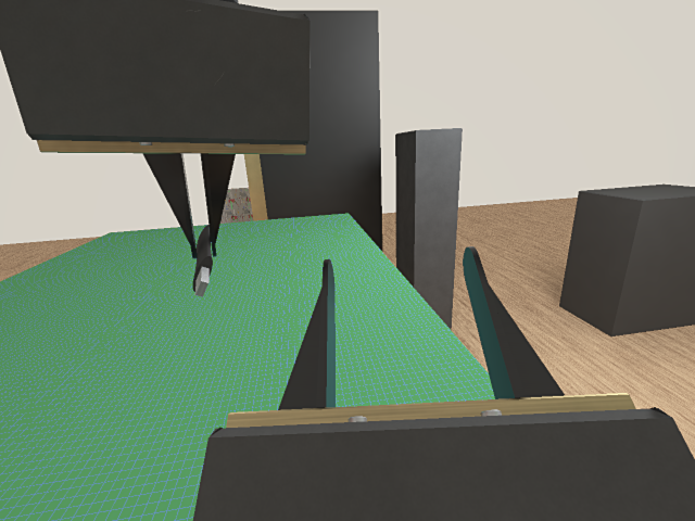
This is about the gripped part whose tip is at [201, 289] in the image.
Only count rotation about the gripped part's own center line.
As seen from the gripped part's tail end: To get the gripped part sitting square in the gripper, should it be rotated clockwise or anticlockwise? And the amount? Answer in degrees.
Clockwise, 25°
